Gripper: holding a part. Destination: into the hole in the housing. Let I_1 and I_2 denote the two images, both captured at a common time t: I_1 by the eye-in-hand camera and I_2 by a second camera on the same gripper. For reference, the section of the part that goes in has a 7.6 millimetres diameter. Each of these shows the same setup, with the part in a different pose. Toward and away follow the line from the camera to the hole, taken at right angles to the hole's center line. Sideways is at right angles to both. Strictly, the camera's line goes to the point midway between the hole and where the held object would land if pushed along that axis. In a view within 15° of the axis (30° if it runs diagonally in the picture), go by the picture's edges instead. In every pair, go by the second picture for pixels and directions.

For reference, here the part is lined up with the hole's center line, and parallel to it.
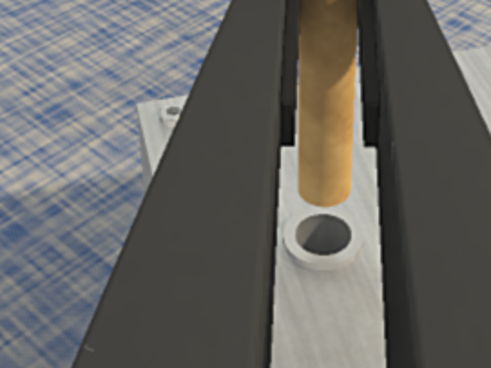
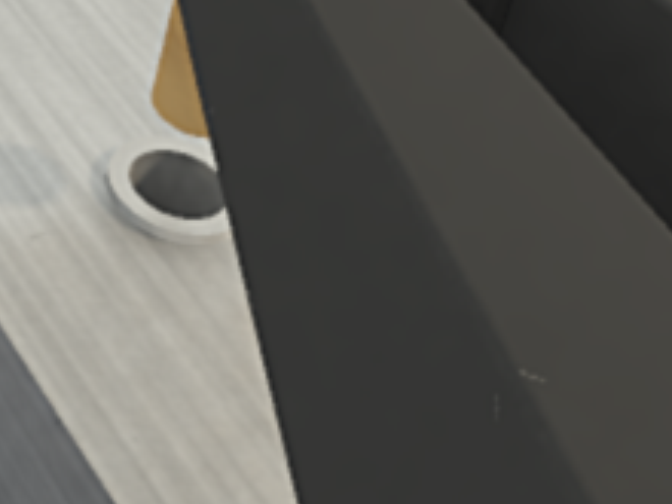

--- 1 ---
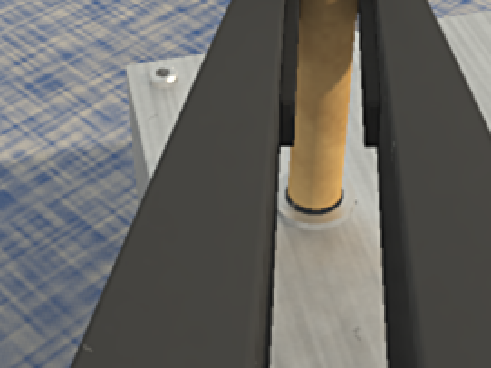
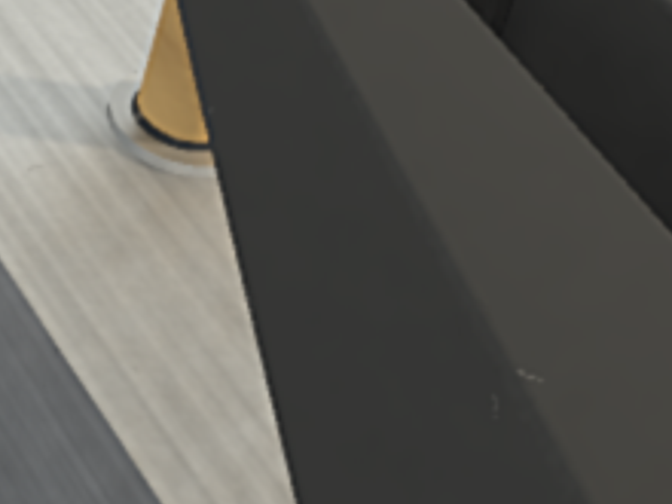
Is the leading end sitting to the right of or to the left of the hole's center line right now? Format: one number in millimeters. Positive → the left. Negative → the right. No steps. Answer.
-0.1
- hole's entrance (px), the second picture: [181, 116]

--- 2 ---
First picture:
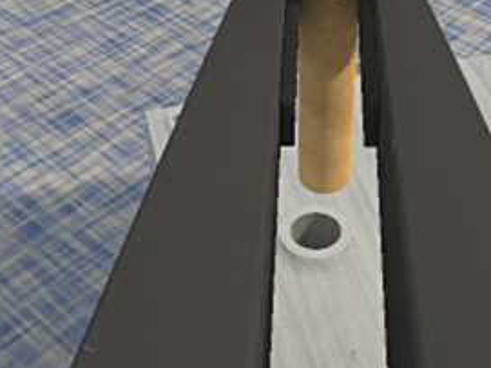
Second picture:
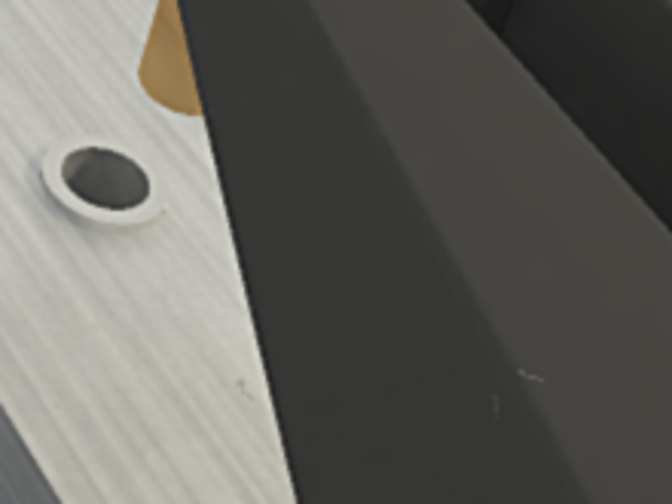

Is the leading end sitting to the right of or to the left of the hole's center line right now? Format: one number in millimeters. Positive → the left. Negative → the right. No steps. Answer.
-4.6
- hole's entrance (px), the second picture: [105, 178]

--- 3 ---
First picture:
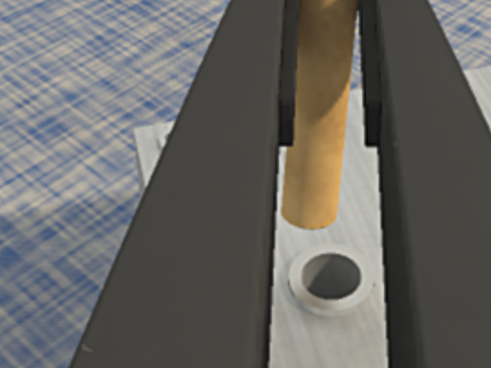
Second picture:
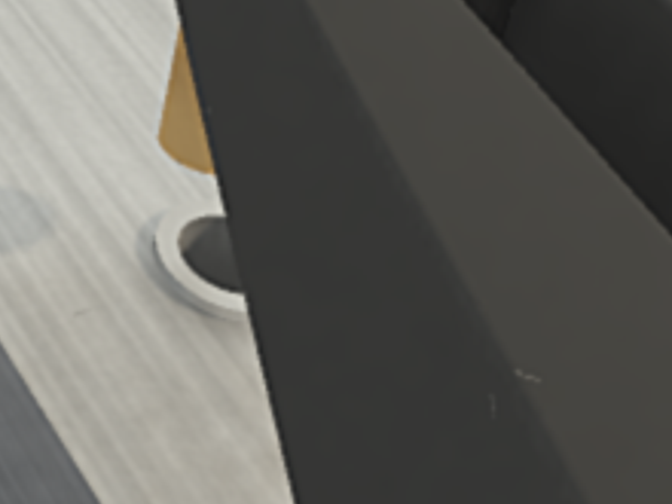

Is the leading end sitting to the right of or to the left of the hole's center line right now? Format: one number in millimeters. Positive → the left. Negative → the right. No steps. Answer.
+3.8
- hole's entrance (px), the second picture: [230, 254]

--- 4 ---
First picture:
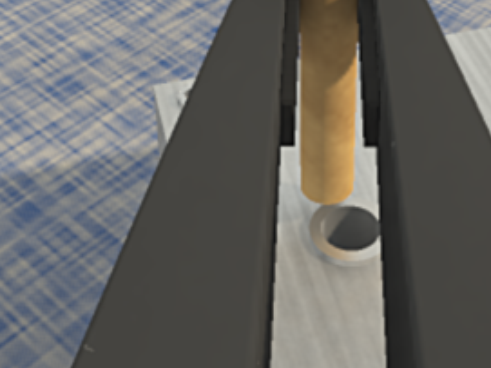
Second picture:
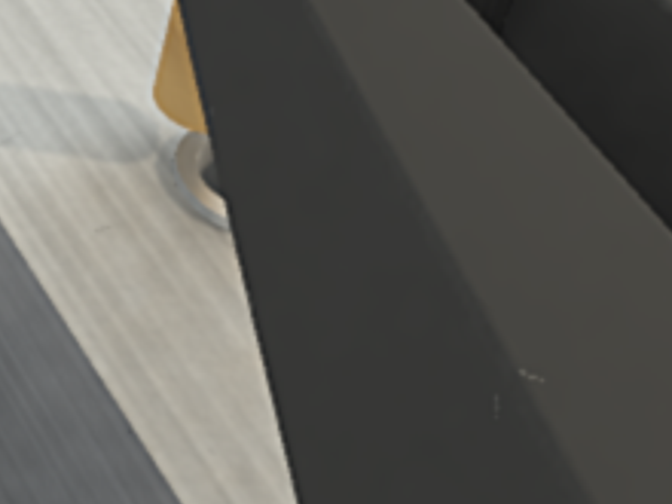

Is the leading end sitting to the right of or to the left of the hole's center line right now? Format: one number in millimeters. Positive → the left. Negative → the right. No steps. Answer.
+5.3
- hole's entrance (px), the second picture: [248, 173]

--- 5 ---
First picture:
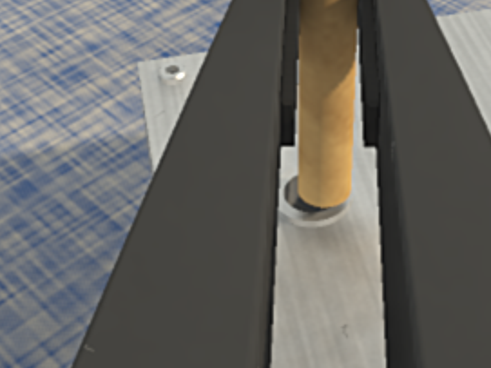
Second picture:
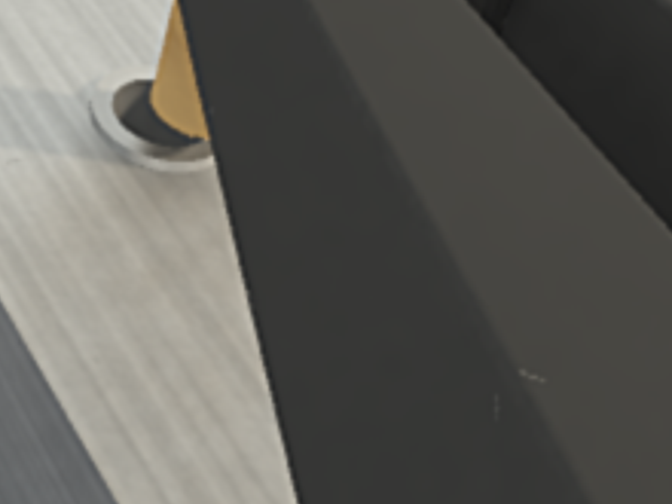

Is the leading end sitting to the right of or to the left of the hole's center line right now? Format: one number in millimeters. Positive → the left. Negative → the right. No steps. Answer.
-2.7
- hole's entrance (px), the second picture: [161, 112]
